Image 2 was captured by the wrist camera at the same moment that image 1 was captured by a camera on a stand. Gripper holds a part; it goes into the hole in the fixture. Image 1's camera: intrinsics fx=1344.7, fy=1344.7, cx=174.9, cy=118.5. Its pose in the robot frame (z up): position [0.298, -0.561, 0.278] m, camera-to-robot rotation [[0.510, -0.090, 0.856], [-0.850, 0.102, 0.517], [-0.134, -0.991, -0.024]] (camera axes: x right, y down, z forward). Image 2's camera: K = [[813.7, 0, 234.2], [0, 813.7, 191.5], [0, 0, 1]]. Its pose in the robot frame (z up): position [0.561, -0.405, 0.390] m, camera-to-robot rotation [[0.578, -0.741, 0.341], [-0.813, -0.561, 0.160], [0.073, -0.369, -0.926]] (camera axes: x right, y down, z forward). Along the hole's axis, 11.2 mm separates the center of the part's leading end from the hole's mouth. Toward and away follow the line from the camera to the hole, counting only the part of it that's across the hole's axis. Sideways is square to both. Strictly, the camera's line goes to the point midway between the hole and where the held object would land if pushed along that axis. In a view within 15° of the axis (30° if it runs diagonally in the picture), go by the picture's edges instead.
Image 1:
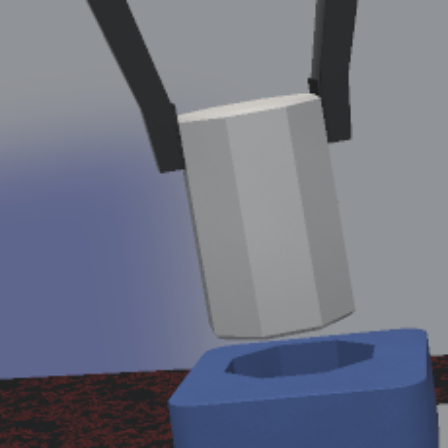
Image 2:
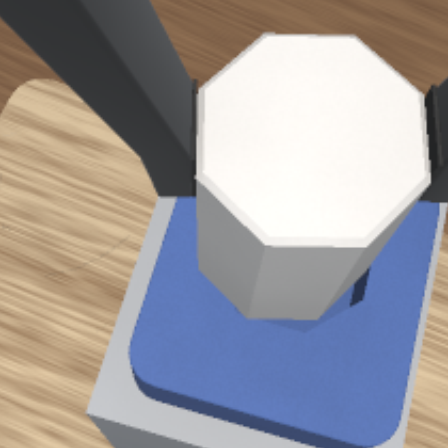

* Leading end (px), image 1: [281, 321]
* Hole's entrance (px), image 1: [300, 358]
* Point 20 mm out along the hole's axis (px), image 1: [290, 286]
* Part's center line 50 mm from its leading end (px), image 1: [251, 142]
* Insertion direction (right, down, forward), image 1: [0.13, 0.99, 0.02]
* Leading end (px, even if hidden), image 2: [281, 238]
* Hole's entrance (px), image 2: [291, 245]
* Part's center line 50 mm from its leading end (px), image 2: [306, 156]
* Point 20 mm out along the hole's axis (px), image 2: [303, 218]
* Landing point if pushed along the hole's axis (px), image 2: [275, 253]
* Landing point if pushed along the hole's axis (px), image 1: [287, 361]
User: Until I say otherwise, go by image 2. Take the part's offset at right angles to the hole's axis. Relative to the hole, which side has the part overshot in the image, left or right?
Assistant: Left
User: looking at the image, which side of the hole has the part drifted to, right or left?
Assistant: left
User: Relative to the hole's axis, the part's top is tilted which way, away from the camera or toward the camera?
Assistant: Toward
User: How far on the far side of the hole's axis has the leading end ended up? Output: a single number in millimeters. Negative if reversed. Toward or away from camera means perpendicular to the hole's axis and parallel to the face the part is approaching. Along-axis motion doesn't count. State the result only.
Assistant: -3.4
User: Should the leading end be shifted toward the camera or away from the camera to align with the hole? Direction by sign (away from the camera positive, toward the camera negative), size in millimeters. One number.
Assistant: 3.4
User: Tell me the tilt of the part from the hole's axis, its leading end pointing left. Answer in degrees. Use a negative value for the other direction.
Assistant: -1
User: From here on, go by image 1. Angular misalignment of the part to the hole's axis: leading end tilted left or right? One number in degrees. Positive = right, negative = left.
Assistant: 2
